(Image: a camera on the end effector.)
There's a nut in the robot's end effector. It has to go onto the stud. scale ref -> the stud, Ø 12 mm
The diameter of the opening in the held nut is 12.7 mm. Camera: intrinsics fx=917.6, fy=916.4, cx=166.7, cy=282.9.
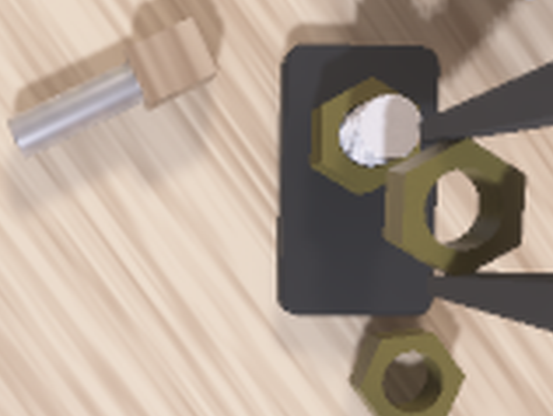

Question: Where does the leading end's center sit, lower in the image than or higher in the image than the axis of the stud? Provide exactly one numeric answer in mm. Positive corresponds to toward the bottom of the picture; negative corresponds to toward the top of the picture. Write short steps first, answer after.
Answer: Leading end at (441, 205), stud at (391, 127)
Gap along the axis ≈ 11.7 mm
Pushed straight on, it lands at (418, 207)
Its miss has a component of 84.0 px toward the bottom of the picture
Scale that way ≈ 5.58 px/mm
Offset = 84.0 / 5.58 = 15.1 mm
=> 15.1
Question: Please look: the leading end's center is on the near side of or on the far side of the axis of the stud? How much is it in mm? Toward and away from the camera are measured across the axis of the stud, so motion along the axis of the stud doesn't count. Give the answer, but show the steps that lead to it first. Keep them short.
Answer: Leading end at (441, 205), stud at (391, 127)
Gap along the axis ≈ 11.7 mm
Pushed straight on, it lands at (418, 207)
Its miss has a component of 11.0 px to the far side
Scale that way ≈ 5.51 px/mm
Offset = 11.0 / 5.51 = 2.0 mm
=> Far side, 2.0 mm
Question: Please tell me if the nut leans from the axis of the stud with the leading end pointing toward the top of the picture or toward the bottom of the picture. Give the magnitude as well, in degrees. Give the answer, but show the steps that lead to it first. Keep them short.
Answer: Leading end at (441, 205)
10 mm back along its center line: (463, 209)
If it were straight, that would be at (463, 203)
The difference has a component of 5.7 px toward the bottom of the picture
At about 6.38 px/mm, that's 5.7 / 6.38 = 0.9 mm
Its rear end leans asin(0.9 / 10) = 5° that way, so its leading end points toward the top of the picture
=> Up, 5°
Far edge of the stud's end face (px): (422, 120)
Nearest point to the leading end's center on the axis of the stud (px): (412, 119)
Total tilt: 5°
